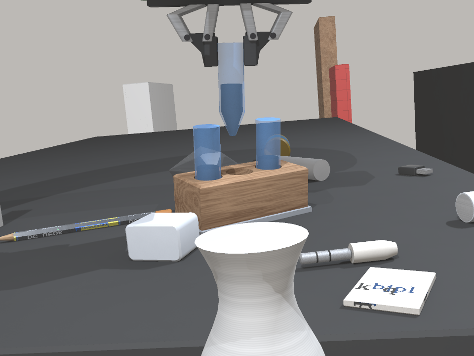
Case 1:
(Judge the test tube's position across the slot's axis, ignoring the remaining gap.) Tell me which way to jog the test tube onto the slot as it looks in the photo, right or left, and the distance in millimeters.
Right, 5 millimeters
